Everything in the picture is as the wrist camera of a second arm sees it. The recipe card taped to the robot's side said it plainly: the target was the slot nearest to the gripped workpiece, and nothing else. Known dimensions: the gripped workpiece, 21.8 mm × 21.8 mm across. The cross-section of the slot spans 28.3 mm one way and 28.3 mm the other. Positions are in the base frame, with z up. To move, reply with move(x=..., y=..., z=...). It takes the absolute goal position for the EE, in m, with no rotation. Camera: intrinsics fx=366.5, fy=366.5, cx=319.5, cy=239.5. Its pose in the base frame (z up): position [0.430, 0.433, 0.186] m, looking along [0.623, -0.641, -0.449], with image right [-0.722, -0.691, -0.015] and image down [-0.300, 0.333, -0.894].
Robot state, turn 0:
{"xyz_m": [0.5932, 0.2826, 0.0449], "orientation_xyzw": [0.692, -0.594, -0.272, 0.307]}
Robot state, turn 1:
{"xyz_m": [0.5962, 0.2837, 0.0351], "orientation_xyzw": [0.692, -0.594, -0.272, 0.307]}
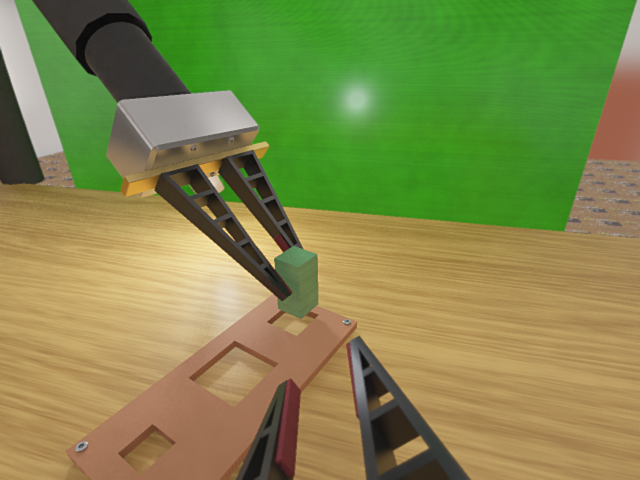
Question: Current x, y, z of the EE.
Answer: [0.5962, 0.2837, 0.0351]
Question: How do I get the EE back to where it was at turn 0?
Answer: move(x=0.5932, y=0.2826, z=0.0449)
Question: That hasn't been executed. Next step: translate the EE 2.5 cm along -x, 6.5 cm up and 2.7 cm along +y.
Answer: move(x=0.5712, y=0.3107, z=0.1001)
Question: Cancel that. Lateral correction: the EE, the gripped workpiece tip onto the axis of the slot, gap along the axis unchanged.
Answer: move(x=0.5973, y=0.2889, z=0.0351)
